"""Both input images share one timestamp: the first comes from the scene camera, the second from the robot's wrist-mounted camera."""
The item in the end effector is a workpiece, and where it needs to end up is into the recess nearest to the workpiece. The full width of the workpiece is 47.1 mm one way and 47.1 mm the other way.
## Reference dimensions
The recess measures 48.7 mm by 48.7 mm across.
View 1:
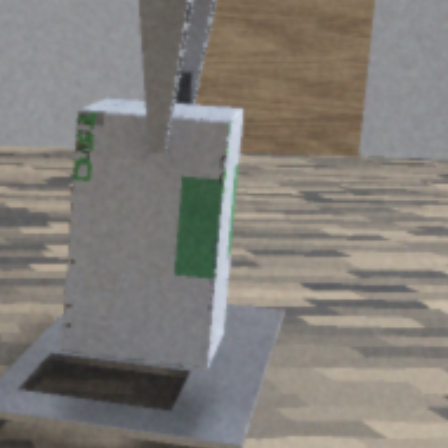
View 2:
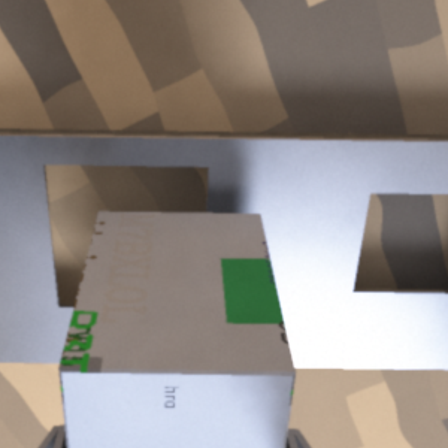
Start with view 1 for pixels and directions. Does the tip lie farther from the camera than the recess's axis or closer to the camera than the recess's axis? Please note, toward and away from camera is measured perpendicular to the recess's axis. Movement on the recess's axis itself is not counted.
Farther
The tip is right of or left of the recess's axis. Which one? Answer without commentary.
Right
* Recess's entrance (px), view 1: [106, 380]
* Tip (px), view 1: [144, 343]
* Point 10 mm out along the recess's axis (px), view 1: [109, 350]
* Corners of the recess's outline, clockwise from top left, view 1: [50, 352], [191, 371], [170, 411], [17, 389]
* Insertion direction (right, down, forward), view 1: [-0.05, 0.98, 0.17]
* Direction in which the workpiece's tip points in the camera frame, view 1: [-0.05, 0.98, 0.17]
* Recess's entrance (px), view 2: [128, 241]
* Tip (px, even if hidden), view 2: [178, 283]
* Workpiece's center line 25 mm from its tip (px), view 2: [177, 326]
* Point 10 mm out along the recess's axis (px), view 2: [126, 256]
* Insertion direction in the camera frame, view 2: [0.01, -0.58, 0.82]
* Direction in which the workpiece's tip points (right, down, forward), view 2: [0.01, -0.58, 0.82]
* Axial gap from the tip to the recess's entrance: 10 mm
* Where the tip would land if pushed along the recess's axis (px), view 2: [178, 268]
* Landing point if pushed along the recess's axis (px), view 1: [142, 371]
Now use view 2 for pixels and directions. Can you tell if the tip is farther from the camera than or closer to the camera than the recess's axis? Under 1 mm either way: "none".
Farther
